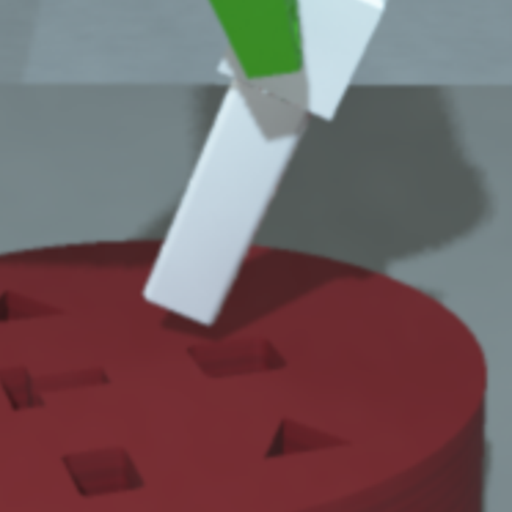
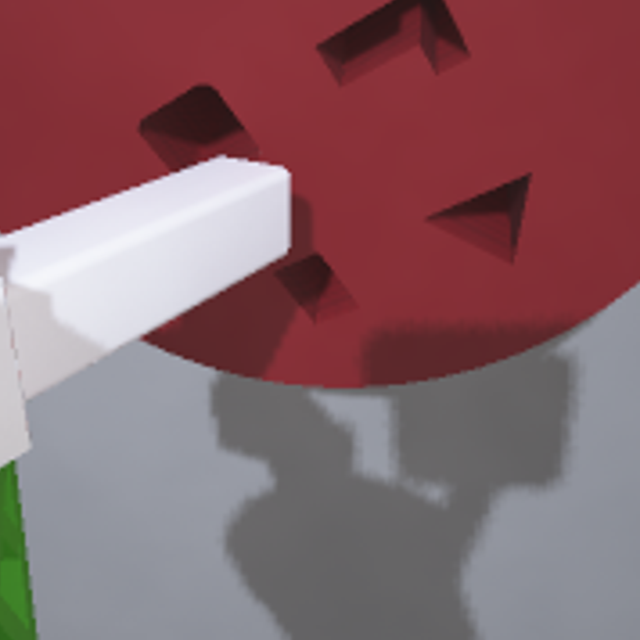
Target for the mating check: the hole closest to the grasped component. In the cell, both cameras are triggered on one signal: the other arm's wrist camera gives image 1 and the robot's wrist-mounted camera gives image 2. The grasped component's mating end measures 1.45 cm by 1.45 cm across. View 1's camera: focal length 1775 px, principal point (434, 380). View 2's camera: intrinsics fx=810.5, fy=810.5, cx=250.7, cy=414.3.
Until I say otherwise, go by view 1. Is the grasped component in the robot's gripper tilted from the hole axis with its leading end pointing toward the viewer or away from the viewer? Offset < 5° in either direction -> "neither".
Away
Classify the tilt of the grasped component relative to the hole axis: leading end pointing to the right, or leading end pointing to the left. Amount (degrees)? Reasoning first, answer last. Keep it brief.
Leading end at (186, 290)
50 mm back along its center line: (268, 105)
If it were straight, that would be at (176, 37)
The difference has a component of 88.3 px to the right
At about 5.64 px/mm, that's 88.3 / 5.64 = 15.7 mm
Its back end leans asin(15.7 / 50) = 18° that way, so its leading end points to the left
Final answer: 18° left
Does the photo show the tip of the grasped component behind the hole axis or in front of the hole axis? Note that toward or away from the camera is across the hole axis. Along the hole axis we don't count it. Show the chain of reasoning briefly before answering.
View 1: leading end at (186, 290), hole at (236, 356)
View 2: leading end at (254, 205), hole at (199, 141)
Let g be the gap along the axis, d the offset away from view 1's camera, and s the offset to the right in view 1
s ≈ -9.4 mm
In view 1 it looks 13.1 mm out along the axis: 0.91 g + 0.41 d + 0.01 s = 13.1
In view 2 it looks 11.7 mm across the axis (right is positive): 0.62 d - 0.78 s = 11.7
Solving: g = 11.3 mm, d = 7.0 mm
Final answer: Behind
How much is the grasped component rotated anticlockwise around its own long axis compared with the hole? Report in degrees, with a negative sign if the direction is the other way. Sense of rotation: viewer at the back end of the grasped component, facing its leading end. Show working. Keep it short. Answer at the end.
Across its leading end, its midline runs from (155, 278) to (216, 303)
Matched to the hole, that would run from (155, 289) to (216, 291)
So it's rolled about 28° clockwise
Final answer: -28
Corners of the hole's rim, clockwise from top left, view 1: (183, 346), (264, 335), (291, 367), (207, 379)
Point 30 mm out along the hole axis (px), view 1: (233, 210)
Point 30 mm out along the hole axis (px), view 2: (161, 256)
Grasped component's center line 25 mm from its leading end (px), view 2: (157, 250)
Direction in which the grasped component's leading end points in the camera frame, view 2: [0.56, -0.44, 0.71]
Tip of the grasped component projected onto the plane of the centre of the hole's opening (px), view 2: (264, 164)
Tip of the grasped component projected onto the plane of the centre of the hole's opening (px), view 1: (187, 343)
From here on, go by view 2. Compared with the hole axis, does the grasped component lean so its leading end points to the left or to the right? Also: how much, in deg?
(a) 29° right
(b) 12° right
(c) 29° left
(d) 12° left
a
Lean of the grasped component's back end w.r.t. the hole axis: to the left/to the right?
Left
